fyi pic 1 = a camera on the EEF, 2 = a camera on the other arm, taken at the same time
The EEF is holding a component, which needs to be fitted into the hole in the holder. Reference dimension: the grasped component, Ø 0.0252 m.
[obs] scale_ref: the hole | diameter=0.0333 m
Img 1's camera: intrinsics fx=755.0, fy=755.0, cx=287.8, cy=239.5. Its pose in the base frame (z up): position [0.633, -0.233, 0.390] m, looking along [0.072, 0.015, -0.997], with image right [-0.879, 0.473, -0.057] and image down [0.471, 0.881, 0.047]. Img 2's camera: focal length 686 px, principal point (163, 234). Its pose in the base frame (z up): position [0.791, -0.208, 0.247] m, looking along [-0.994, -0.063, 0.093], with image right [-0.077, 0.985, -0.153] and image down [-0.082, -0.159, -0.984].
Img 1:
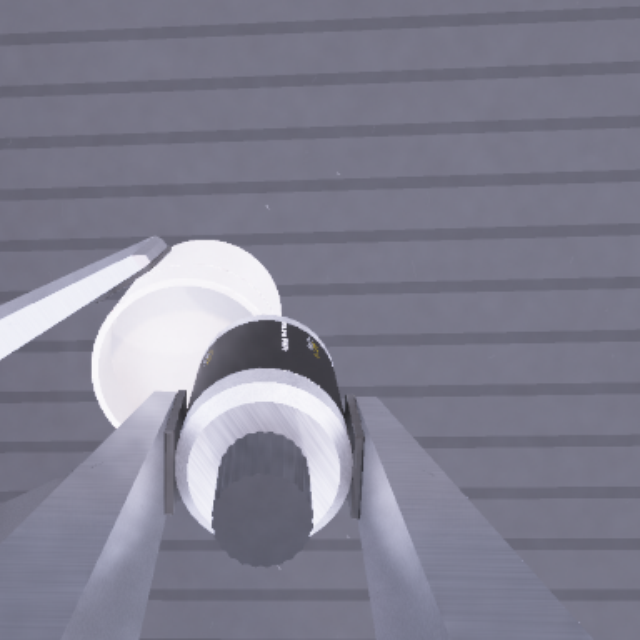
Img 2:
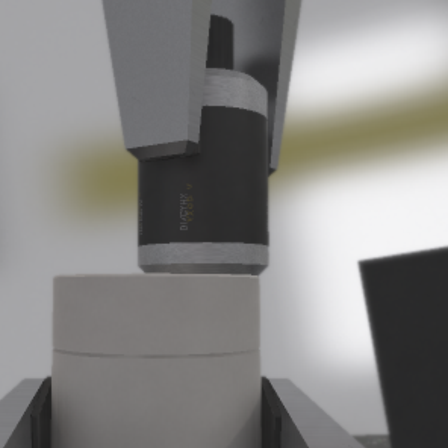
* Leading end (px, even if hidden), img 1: (266, 376)
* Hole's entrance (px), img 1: (187, 371)
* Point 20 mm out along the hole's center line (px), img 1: (172, 415)
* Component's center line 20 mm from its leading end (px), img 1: (265, 420)
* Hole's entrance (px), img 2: (156, 276)
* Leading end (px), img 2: (203, 276)
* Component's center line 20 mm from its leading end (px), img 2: (202, 173)
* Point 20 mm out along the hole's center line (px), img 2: (156, 163)
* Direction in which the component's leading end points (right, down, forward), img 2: [0.00, 1.00, -0.08]
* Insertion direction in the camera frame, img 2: [0.00, 1.00, -0.08]
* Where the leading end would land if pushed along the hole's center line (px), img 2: (203, 277)
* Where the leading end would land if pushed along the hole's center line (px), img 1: (266, 376)
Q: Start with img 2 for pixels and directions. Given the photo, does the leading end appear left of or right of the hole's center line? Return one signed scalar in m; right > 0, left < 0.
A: 0.009
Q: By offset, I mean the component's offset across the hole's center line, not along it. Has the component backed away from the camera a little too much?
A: Yes
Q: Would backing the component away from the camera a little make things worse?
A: Yes
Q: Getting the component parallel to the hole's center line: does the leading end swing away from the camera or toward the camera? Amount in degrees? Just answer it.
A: 0 degrees
